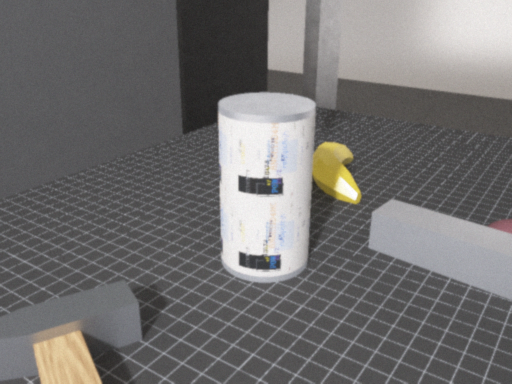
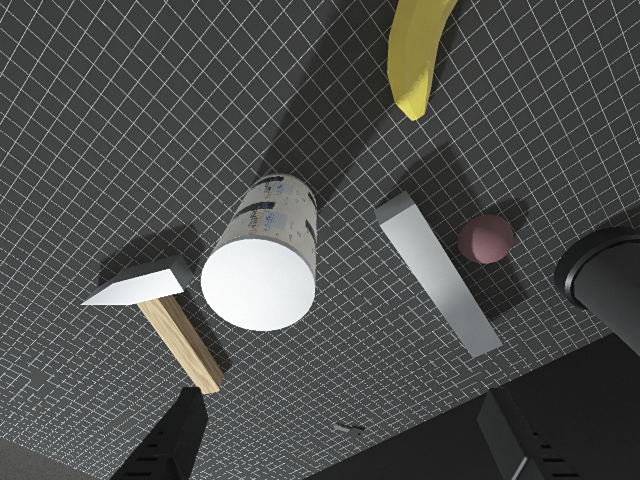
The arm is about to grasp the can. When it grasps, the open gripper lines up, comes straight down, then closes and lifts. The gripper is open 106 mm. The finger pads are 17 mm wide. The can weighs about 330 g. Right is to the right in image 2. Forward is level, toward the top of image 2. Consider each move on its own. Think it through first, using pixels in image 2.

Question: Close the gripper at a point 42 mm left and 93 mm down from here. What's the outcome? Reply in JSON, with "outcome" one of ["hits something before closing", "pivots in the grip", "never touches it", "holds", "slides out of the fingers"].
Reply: Open fingertips: (186, 267) and (350, 268)
Their height above the table: 100 mm
Way in: clear.
The fingers overlap it by 22 mm from their tips.
Width at the pads: 66 mm
Once gripped, the pads press on it head-on.
Weight: about 330 g
Center of mass: (272, 239), 0 mm horizontally from the middle of where it's gripped
The pads can hold that.
Answer: {"outcome": "holds"}

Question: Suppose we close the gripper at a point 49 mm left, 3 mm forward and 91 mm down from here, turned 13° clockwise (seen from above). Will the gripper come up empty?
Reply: Open fingertips: (170, 249) and (337, 281)
Their height above the table: 102 mm
Way in: clear.
The fingers overlap it by 20 mm from their tips.
Width at the pads: 66 mm
Once gripped, the pads press on it head-on.
Weight: about 330 g
Center of mass: (272, 239), 2 mm horizontally from the middle of where it's gripped
The pads can hold that.
Answer: No.

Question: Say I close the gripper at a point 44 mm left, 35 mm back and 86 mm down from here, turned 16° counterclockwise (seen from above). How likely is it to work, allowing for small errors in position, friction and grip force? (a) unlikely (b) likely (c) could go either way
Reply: Open fingertips: (197, 333) and (344, 300)
Their height above the table: 107 mm
Way in: clear.
The fingers overlap it by 15 mm from their tips.
They meet a corner or a slope.
That's too steep for friction to hold.
Answer: a
